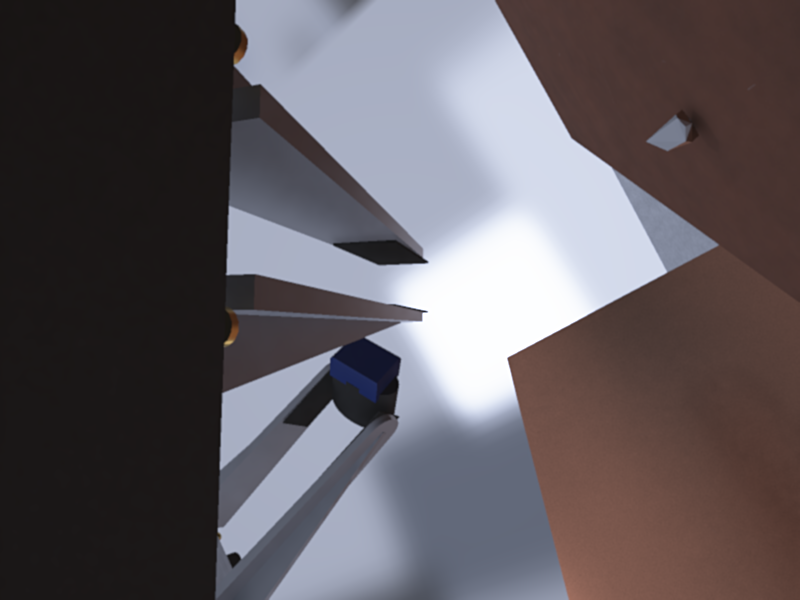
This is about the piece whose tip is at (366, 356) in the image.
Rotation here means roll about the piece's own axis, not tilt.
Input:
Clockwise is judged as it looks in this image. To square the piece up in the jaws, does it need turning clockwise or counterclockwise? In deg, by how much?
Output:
20 deg clockwise

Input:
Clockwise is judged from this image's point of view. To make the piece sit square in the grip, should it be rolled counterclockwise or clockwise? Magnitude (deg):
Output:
20 deg clockwise

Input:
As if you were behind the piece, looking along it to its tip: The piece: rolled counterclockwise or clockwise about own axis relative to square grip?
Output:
clockwise

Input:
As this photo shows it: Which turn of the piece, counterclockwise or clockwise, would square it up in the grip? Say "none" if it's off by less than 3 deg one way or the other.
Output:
clockwise
